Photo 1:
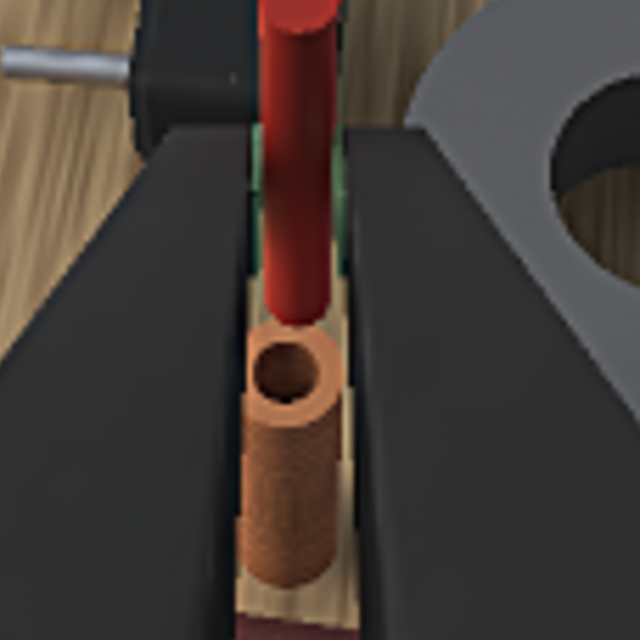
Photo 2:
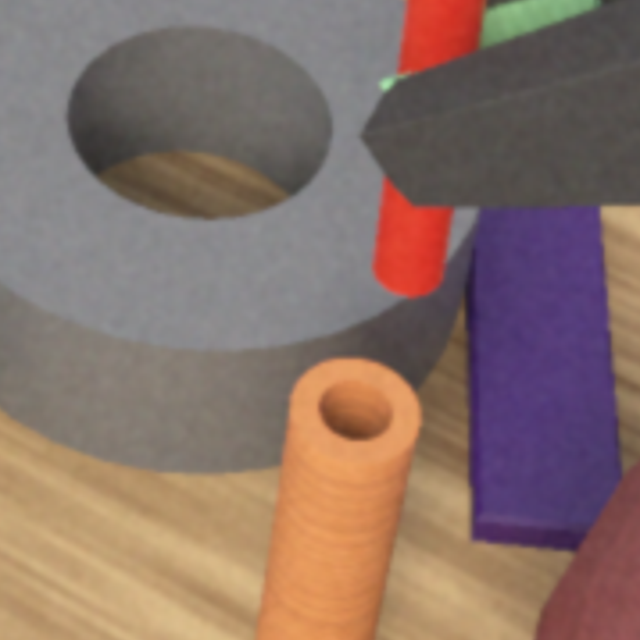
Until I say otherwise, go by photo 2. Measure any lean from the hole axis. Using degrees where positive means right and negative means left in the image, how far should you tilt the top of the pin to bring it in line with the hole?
2°
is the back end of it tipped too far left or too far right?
left
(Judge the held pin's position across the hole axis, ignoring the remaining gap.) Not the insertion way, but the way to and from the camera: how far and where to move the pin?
1 mm closer to the camera
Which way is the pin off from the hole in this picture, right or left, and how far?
Right, 2 mm
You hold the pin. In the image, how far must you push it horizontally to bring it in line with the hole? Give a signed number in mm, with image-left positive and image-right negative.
+2 mm
